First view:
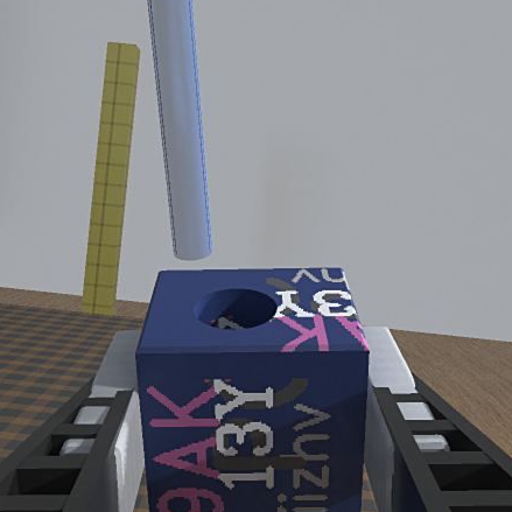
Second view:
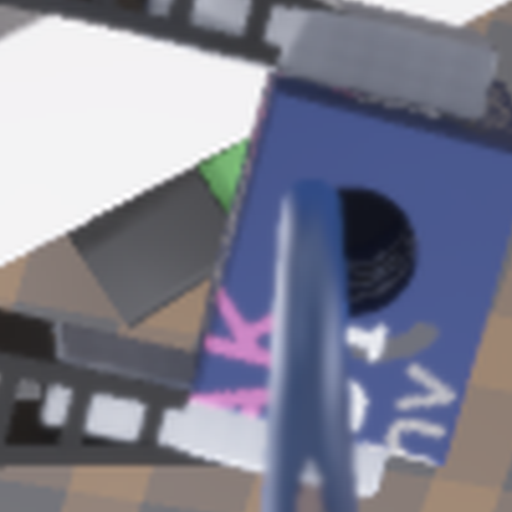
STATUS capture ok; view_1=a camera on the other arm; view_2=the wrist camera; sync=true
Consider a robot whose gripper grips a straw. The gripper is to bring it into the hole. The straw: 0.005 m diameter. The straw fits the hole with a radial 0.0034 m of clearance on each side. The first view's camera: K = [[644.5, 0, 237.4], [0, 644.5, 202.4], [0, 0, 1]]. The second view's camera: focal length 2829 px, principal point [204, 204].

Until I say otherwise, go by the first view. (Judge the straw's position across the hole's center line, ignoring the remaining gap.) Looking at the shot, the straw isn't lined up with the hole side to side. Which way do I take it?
Right

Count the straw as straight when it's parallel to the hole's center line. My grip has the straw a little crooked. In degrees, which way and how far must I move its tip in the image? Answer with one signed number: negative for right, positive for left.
2°

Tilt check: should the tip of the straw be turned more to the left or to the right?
left

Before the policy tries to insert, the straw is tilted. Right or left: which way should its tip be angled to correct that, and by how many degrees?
Left, 2 degrees

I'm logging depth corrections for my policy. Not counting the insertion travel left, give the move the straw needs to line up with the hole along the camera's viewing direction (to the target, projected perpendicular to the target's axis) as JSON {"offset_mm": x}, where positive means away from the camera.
{"offset_mm": 4.6}
